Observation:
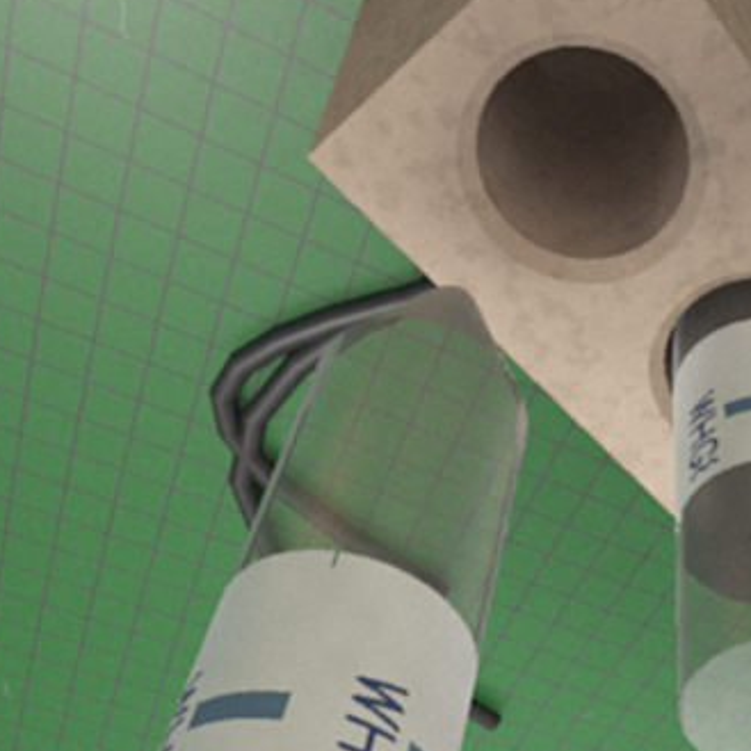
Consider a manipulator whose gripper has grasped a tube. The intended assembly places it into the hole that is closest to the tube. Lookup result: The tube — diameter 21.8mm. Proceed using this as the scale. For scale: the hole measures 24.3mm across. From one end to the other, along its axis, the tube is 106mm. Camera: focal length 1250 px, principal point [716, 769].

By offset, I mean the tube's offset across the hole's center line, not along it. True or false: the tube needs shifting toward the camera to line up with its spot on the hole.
True
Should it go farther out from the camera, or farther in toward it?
Farther in toward the camera, 12.9 mm.
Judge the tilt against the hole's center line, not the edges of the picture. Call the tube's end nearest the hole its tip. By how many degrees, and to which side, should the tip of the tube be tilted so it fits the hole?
4° to the left
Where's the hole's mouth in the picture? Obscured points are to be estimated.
[583, 168]
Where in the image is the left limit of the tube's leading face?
[429, 301]
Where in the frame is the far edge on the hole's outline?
[567, 266]
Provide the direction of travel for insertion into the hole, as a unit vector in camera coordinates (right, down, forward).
[-0.03, -0.79, 0.62]
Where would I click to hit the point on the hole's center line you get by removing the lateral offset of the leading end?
[579, 223]
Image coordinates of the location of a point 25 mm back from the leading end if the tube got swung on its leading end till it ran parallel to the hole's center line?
[429, 445]
